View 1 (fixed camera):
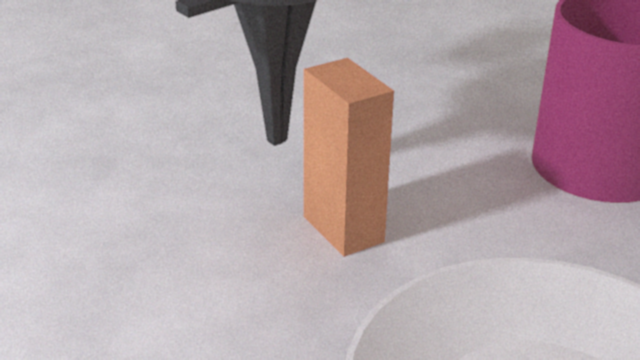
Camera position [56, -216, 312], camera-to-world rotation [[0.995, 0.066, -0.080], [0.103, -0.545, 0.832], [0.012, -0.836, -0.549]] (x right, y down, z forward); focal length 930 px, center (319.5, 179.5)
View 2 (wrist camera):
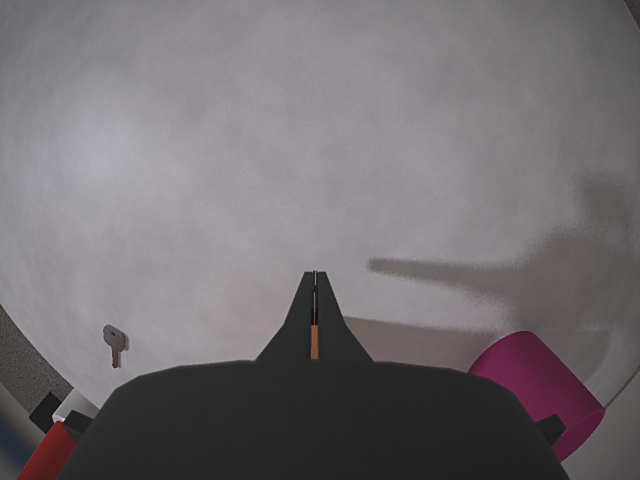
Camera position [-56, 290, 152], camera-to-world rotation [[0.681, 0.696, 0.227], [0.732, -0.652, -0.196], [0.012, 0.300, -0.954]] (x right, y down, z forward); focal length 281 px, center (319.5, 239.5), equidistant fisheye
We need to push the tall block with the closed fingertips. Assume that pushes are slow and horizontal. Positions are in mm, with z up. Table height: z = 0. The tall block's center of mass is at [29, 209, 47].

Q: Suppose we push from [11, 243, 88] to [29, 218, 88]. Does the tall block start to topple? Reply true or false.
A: true
